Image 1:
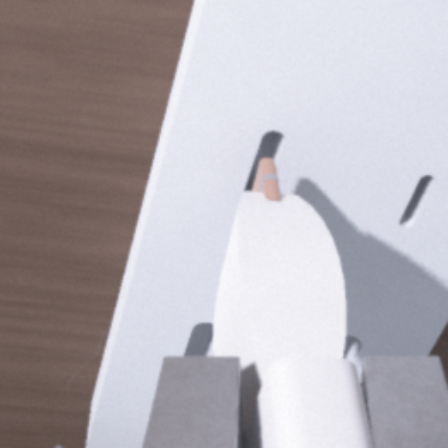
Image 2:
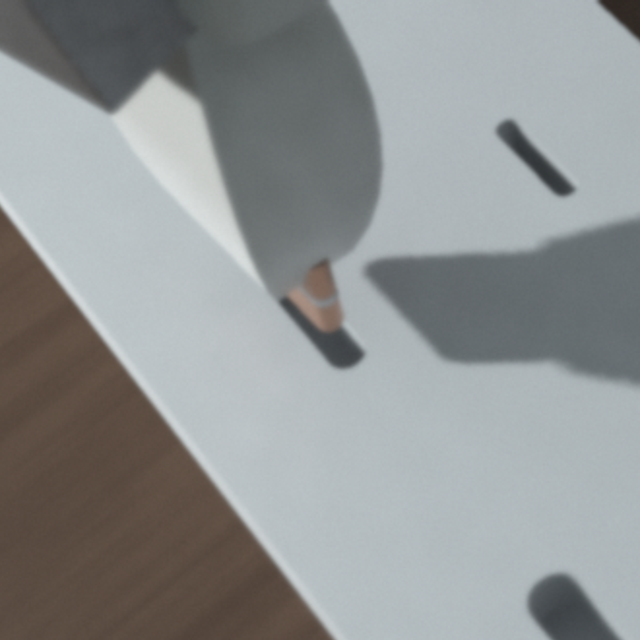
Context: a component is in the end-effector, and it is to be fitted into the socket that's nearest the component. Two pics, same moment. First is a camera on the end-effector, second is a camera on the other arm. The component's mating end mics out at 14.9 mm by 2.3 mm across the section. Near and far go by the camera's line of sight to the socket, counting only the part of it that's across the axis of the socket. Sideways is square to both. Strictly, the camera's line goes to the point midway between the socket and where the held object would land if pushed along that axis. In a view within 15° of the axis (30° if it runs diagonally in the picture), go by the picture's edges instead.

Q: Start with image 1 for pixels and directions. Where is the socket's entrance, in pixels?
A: [262, 171]
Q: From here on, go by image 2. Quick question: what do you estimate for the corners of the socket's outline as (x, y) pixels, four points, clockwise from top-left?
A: [244, 263], [277, 242], [372, 353], [339, 375]
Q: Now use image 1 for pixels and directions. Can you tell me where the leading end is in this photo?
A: [259, 193]
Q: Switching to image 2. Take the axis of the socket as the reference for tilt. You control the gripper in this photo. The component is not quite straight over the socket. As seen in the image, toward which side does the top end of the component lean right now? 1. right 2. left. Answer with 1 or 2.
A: 1
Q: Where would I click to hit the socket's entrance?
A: [307, 307]
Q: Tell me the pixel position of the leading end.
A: [288, 279]
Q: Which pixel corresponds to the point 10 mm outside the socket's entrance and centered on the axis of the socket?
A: [277, 240]
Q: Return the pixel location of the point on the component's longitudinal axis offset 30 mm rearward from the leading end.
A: [209, 28]
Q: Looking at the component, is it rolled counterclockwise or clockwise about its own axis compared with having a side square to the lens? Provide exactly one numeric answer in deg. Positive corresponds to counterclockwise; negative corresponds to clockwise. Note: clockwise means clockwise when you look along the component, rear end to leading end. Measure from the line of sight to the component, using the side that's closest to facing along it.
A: 22.5
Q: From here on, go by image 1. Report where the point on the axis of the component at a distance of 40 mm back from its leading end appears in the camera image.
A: [288, 419]
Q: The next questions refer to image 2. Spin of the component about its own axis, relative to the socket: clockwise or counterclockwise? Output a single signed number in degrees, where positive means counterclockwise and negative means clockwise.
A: 4.1
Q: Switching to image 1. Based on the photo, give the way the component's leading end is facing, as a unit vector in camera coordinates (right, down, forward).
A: [-0.11, -0.68, 0.73]
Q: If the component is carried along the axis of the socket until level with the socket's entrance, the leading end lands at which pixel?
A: [258, 171]
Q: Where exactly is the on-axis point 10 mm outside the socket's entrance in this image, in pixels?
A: [263, 215]
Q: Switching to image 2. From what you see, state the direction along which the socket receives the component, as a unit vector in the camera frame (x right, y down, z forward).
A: [0.07, 0.46, 0.88]
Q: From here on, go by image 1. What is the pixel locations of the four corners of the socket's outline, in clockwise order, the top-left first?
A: [264, 129], [287, 133], [259, 211], [238, 207]
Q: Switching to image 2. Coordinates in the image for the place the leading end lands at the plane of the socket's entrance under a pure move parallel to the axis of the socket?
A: [303, 312]
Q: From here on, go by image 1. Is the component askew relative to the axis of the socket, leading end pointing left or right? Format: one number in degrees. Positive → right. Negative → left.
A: -3.7
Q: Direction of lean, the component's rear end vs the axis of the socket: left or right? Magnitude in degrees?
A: right, 3.7°
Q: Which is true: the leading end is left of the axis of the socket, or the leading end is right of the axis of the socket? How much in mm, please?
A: left, 1 mm
